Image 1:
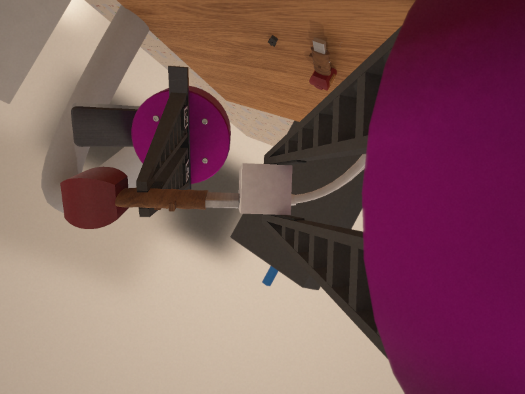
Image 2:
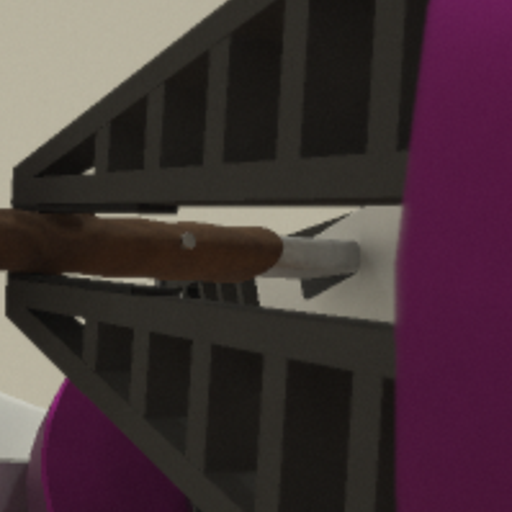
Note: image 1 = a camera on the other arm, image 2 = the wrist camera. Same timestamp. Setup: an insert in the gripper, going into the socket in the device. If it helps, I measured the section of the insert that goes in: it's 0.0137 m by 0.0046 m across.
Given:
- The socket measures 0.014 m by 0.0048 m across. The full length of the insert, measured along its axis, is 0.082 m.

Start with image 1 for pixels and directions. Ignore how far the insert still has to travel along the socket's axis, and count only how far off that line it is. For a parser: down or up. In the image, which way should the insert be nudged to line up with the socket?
up
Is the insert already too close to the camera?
No
